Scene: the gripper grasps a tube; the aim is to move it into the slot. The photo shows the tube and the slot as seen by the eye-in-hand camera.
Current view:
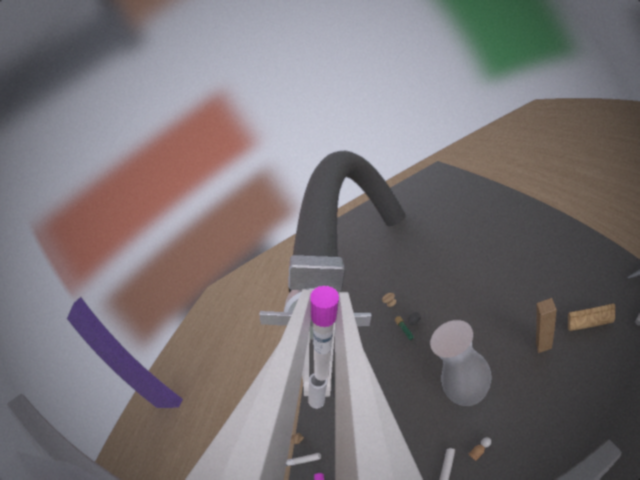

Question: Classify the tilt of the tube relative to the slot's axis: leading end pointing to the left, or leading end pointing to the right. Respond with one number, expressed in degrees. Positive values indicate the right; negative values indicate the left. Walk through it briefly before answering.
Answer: Leading end at [321, 374]
50 mm back along its center line: [323, 339]
If it were straight, that would be at [326, 329]
The difference has a component of 2.2 px to the left
At about 1.93 px/mm, that's 2.2 / 1.93 = 1.1 mm
Its back end leans asin(1.1 / 50) = 1° that way, so its leading end points to the right
Final answer: 1
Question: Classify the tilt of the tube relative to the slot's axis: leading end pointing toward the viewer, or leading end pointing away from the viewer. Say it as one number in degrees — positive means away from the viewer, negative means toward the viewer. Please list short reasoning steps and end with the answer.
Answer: If it were straight, the tube would be seen about 29° from end-on
It's seen about 22° from end-on
Its back end leans 29 - 22 = 7° toward the viewer, so its leading end points away from the viewer
Final answer: 7
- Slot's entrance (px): [318, 380]
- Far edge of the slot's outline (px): [318, 373]
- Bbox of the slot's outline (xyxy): [310, 374, 325, 386]
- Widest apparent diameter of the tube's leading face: 13 px
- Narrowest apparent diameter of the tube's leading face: 11 px
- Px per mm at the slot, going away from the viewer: 1.2
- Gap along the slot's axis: 8.0 mm
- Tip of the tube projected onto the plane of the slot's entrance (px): [321, 379]
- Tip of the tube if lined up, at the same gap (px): [318, 375]
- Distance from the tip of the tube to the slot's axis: 2.1 mm
